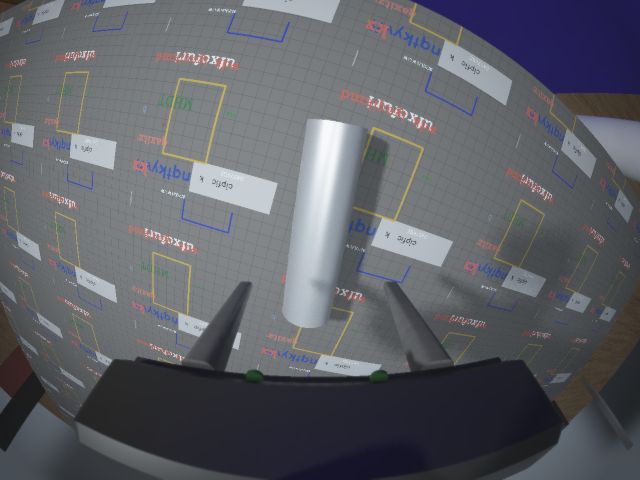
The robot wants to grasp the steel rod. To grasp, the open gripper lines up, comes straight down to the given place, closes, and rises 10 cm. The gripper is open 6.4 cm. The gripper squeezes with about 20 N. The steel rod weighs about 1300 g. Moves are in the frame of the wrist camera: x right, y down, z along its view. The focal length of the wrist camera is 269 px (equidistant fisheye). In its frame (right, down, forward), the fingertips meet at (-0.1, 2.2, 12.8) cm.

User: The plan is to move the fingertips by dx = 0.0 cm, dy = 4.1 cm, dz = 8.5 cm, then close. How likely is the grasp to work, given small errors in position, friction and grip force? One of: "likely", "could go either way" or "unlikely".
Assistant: unlikely

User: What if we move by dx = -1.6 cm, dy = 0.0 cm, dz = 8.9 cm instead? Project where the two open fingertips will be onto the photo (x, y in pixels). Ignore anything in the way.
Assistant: (260, 267) and (338, 267)

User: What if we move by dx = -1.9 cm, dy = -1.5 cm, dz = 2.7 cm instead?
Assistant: (233, 251) and (341, 252)

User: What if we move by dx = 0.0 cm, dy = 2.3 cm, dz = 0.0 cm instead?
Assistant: (254, 329) and (381, 329)

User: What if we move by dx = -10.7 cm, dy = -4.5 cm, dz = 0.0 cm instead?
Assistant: (97, 204) and (176, 197)
